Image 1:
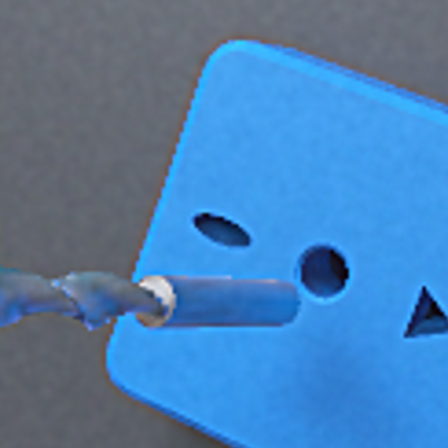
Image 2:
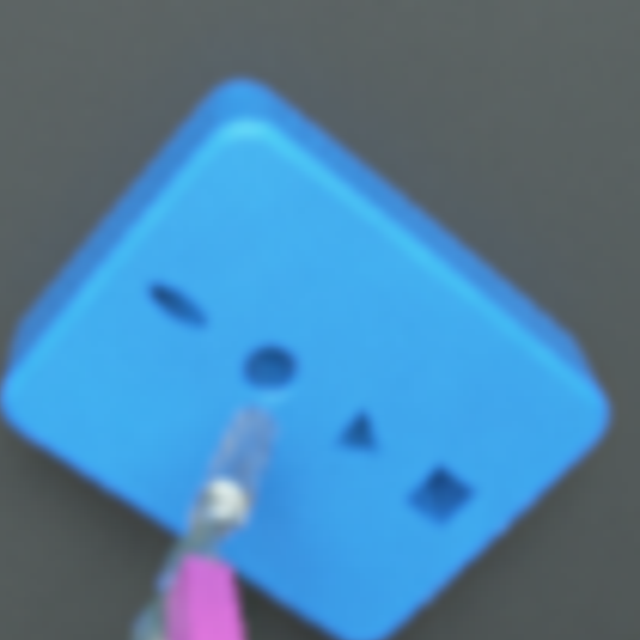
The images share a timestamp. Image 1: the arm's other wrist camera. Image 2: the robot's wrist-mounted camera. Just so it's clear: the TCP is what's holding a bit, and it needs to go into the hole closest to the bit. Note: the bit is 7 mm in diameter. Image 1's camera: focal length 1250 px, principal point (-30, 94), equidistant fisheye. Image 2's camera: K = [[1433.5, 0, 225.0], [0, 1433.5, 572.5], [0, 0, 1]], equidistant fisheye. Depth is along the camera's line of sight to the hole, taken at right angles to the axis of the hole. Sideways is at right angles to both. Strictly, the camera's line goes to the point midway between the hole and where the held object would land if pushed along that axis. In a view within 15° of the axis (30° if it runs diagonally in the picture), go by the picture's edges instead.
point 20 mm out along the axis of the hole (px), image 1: (287, 291)
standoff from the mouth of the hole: 14.3 mm
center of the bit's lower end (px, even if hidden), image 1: (282, 303)
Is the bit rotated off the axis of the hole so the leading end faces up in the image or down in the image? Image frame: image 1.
down
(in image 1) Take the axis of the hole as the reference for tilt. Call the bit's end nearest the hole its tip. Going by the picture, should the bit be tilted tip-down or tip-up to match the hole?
tip-up
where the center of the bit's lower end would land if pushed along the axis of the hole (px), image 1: (308, 290)
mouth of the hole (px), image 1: (323, 274)
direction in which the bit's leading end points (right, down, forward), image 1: [0.69, 0.14, 0.71]
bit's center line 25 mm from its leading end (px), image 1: (190, 302)
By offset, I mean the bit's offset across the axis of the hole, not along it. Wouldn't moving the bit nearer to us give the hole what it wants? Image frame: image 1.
Yes
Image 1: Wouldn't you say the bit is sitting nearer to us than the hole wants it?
No
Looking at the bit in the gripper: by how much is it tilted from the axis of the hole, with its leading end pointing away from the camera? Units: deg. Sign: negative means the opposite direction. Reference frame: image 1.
-8.2
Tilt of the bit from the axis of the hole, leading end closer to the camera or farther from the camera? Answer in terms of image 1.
closer
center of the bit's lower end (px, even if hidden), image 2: (254, 427)
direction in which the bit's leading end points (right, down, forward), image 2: [0.14, -0.40, 0.91]
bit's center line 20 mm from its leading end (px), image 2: (236, 471)
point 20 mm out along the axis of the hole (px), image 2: (278, 435)
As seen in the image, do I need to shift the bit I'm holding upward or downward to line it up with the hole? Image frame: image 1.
upward
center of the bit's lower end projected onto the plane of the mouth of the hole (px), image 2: (250, 383)
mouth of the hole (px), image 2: (270, 372)
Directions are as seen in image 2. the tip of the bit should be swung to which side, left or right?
left
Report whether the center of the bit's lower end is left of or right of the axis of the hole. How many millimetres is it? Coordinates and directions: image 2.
3.4 mm left
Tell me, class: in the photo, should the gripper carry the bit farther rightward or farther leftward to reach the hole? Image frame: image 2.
It should carry it farther rightward.
